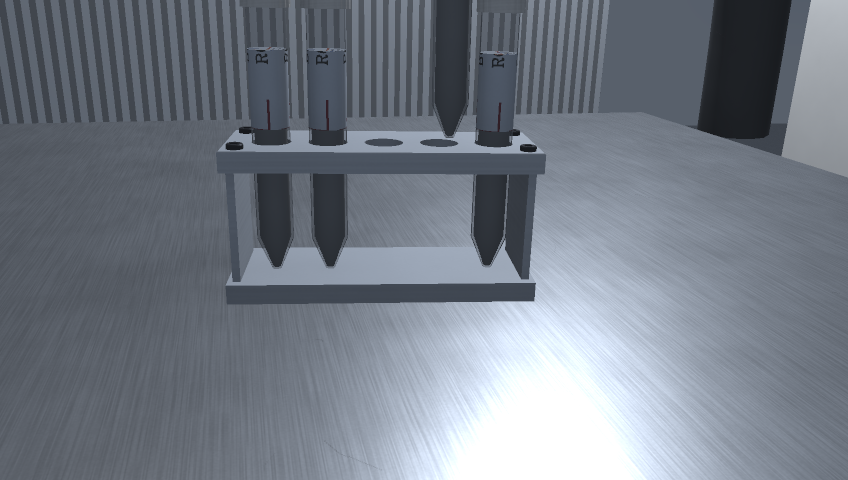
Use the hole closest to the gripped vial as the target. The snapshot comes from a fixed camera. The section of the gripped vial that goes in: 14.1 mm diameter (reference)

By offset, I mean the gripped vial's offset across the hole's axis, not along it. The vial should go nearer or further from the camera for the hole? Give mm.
Nearer, 5.9 mm.
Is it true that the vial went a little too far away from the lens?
Yes
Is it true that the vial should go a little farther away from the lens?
No
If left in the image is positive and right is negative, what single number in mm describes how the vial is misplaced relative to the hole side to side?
-3.8 mm
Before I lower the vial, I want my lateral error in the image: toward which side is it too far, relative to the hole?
The right.
